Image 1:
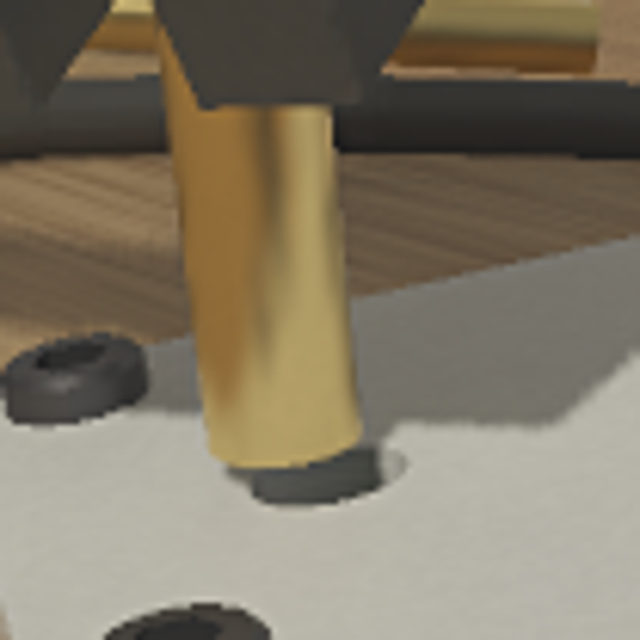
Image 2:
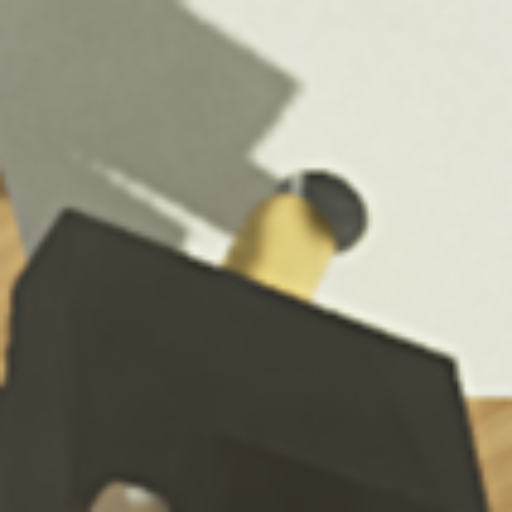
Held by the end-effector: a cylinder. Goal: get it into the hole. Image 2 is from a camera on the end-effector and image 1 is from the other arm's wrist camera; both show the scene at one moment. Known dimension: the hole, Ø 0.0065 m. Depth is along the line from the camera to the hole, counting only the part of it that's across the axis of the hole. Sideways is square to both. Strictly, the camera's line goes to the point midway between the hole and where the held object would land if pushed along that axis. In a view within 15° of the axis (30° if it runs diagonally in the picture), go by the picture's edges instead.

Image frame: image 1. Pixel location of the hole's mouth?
[327, 475]
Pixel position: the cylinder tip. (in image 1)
[284, 437]
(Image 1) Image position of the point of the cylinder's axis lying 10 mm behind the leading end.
[257, 198]
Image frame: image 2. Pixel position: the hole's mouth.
[320, 212]
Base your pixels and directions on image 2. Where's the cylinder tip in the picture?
[288, 239]
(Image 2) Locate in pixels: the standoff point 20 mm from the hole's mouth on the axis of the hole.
[223, 393]
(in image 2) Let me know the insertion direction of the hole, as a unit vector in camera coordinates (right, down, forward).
[0.30, -0.59, 0.75]
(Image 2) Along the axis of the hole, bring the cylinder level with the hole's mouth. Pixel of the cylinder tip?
[294, 229]
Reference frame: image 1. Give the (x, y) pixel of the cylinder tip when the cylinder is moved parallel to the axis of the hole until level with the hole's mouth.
[289, 467]
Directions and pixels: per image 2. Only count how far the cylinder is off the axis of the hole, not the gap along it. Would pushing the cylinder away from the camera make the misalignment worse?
Yes
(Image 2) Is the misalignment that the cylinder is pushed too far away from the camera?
Yes
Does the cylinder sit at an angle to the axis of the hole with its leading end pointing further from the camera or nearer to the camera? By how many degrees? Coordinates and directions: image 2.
Further, 3.4°
